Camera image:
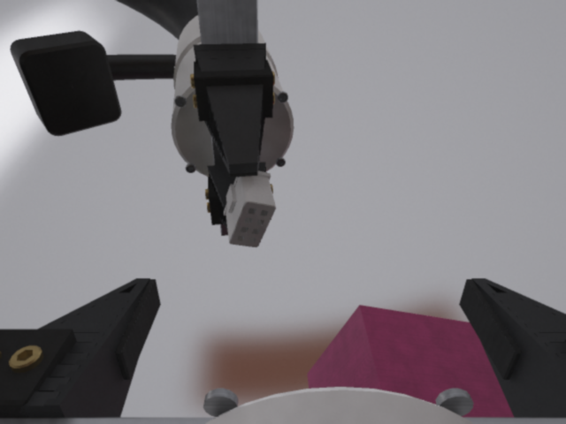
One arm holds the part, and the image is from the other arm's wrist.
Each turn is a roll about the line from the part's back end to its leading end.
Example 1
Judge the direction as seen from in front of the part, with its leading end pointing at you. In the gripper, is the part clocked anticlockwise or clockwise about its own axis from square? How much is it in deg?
Clockwise, 19 degrees

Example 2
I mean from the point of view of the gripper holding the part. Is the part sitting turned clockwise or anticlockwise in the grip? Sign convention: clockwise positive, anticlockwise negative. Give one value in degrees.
-19

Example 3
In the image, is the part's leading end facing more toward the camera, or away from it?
Toward
